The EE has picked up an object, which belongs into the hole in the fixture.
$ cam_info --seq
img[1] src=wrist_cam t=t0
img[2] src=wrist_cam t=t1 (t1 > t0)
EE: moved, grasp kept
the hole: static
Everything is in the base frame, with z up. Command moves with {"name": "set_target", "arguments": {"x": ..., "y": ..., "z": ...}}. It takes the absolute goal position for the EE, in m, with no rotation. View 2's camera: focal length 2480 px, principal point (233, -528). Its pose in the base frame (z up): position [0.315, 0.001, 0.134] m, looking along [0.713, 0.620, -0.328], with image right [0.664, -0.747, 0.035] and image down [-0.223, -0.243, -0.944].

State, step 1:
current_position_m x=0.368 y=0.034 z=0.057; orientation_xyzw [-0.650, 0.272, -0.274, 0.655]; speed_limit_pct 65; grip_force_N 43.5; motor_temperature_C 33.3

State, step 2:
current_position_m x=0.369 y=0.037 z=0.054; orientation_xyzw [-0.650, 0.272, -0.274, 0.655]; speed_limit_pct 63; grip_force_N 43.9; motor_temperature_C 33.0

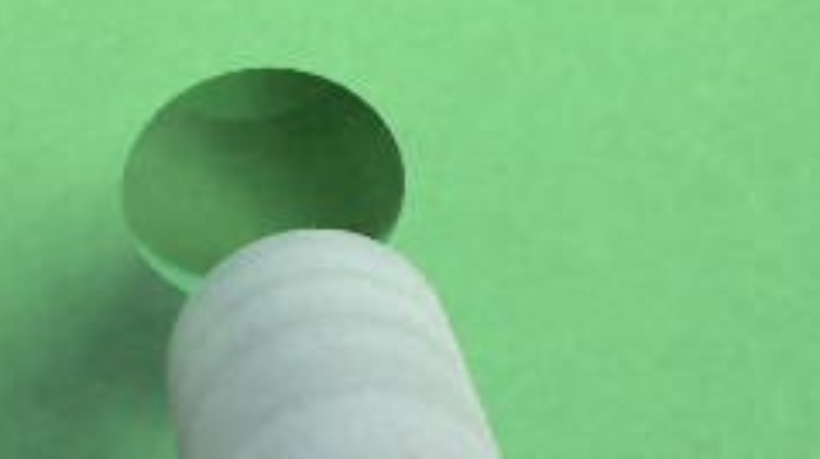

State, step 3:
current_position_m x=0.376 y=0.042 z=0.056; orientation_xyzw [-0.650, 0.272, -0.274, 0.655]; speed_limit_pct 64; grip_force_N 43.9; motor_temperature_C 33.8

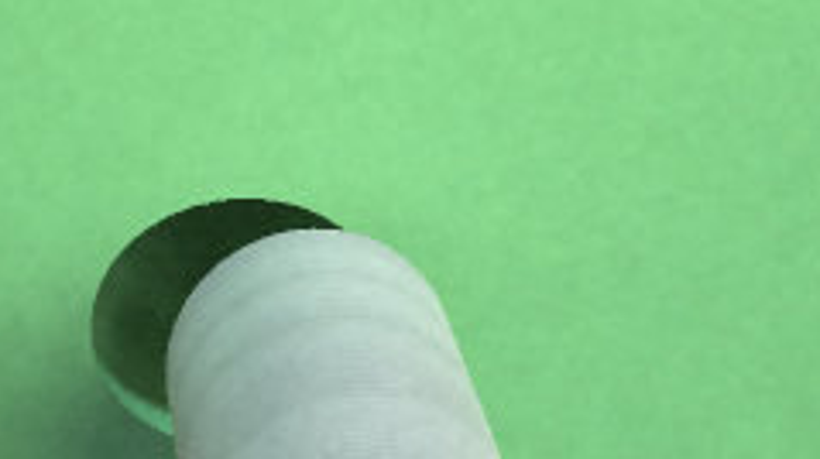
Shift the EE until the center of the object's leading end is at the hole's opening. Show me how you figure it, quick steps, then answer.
Now at x=0.376 y=0.042 z=0.056
Move by x=0.000 y=0.004 z=0.000
x: 0.376 + 0.000 = 0.376
y: 0.042 + 0.004 = 0.046
z: 0.056 + 0.000 = 0.056
Final answer: {"name": "set_target", "arguments": {"x": 0.376, "y": 0.046, "z": 0.056}}

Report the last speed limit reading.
64%

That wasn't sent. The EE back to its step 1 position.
{"name": "set_target", "arguments": {"x": 0.368, "y": 0.034, "z": 0.057}}
